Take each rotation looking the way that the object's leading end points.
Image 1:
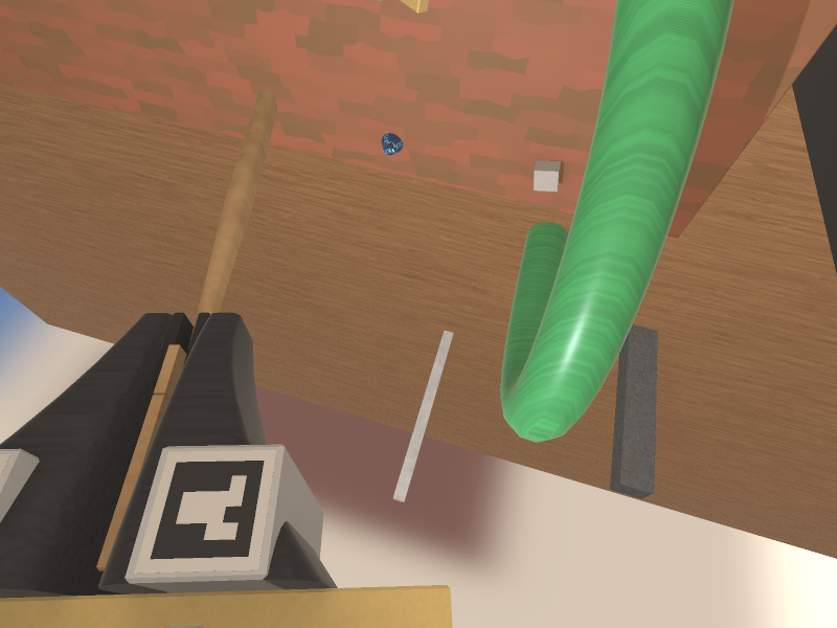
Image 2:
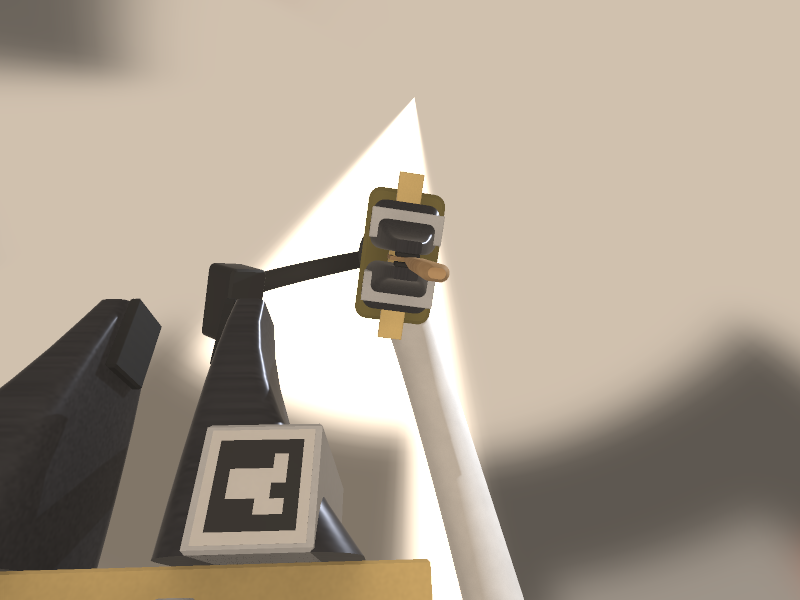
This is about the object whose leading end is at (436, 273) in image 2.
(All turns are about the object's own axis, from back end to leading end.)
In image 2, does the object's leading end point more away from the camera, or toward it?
toward
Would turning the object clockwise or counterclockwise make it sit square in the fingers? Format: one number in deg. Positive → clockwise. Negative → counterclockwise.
0.0
